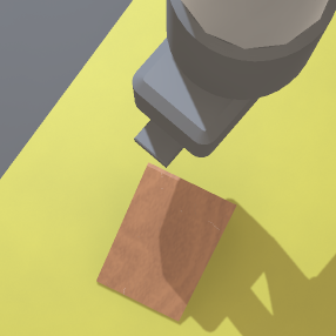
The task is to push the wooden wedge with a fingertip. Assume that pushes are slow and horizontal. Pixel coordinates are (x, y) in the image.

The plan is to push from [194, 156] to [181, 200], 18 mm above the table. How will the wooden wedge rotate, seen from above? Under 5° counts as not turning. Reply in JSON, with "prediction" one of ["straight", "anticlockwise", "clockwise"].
{"prediction": "straight"}
